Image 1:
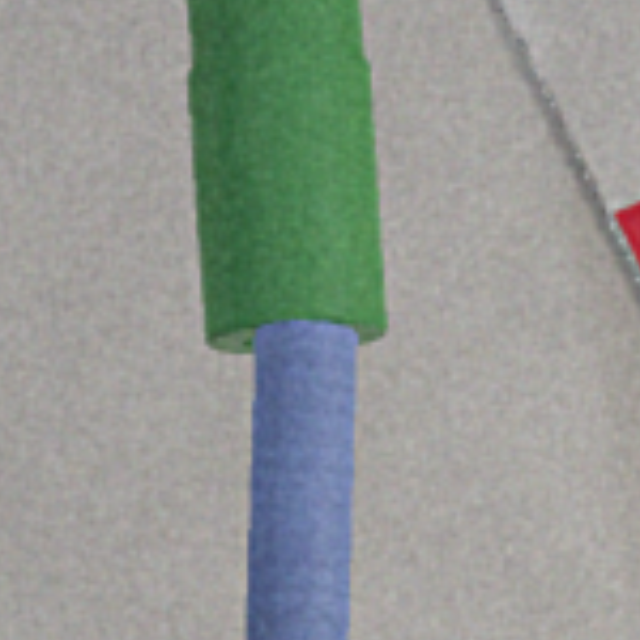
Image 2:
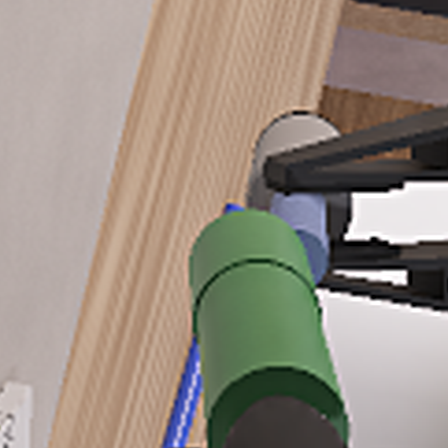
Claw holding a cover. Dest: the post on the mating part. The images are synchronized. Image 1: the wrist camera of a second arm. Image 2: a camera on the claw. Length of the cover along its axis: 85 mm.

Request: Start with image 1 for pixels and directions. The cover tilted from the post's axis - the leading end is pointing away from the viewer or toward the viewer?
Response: away
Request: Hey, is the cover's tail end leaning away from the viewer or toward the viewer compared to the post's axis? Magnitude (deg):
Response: toward, 5°
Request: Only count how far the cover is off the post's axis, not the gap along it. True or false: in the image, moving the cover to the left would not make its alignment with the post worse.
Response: False
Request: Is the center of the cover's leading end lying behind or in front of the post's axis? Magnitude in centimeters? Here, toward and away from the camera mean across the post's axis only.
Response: behind, 0.6 cm
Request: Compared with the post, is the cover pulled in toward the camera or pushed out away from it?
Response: Pushed out
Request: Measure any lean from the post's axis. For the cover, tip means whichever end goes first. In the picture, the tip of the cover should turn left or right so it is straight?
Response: left
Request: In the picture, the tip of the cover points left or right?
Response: right
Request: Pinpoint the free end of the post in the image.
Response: [306, 334]
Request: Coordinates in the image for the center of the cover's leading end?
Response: [296, 340]
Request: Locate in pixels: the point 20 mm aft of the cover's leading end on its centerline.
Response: [278, 75]
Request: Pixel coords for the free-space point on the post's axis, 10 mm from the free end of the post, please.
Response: [310, 200]
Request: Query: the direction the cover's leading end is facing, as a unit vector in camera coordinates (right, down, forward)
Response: [0.07, 1.00, 0.02]
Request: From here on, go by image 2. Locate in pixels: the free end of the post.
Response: [295, 260]
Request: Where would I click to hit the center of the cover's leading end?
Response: [247, 266]
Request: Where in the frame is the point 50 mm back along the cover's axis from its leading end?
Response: [276, 424]
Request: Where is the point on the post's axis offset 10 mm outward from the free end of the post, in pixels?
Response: [294, 277]
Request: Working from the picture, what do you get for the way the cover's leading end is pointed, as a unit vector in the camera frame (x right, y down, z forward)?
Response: [-0.09, -0.41, 0.91]
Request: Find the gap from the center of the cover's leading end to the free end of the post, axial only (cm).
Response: 0.1 cm
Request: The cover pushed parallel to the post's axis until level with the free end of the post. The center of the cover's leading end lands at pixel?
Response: [248, 265]
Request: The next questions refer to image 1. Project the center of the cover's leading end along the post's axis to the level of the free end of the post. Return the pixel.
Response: [296, 353]
